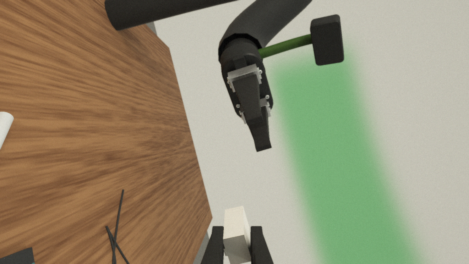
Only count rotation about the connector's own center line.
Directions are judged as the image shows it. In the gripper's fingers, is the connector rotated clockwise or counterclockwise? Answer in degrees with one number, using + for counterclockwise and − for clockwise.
15
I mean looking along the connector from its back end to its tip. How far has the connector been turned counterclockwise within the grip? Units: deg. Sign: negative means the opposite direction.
15
